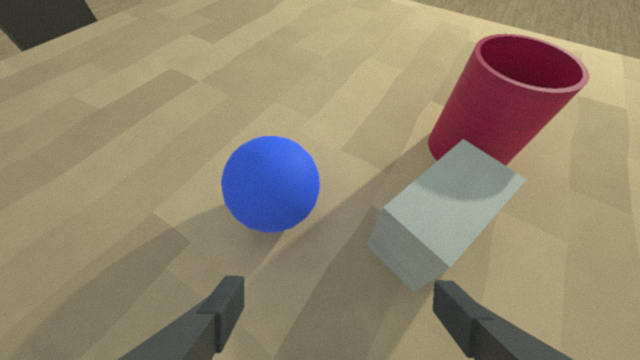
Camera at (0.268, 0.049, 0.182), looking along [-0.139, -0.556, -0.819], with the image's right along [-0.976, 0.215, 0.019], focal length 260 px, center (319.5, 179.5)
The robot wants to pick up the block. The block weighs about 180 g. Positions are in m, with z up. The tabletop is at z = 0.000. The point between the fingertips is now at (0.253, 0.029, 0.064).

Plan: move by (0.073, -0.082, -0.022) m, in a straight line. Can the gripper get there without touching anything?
No
